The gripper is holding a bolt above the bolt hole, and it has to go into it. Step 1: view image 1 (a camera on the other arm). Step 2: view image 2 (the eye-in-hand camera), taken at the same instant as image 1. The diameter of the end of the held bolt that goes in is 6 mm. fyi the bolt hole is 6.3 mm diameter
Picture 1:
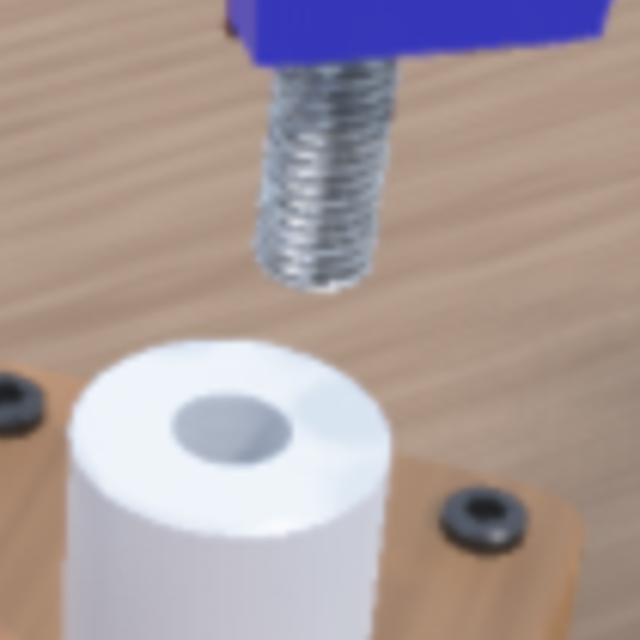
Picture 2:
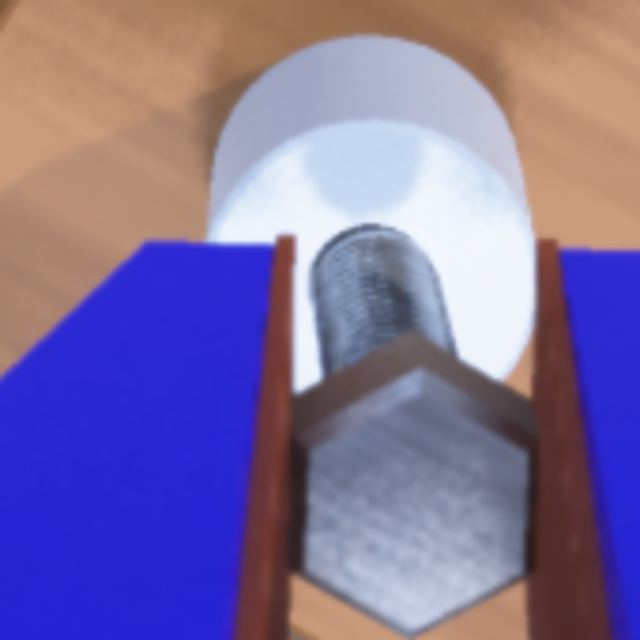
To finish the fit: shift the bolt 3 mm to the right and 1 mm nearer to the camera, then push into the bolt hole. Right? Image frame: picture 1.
No. That move goes the wrong way. Swing the bolt's rear end 2° further from the camera, pivoting on its tip. Move the bolt 3 mm to the left and 1 mm nearer to the camera. Then slide it straight in.
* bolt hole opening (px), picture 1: [231, 429]
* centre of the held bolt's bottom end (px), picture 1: [312, 259]
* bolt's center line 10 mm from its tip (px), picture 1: [334, 88]
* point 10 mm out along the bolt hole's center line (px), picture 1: [243, 265]
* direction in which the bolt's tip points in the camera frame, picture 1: [-0.08, 0.74, 0.67]
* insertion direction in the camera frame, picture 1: [-0.05, 0.77, 0.64]
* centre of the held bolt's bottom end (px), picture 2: [375, 290]
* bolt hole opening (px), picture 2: [371, 286]
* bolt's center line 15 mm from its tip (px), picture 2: [399, 416]
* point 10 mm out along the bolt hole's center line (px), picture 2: [375, 364]
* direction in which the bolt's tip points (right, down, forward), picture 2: [-0.07, -0.16, 0.98]
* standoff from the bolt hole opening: 10 mm
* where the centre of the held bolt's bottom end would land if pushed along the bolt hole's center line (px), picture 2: [371, 216]
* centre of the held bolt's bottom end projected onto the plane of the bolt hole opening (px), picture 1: [297, 422]
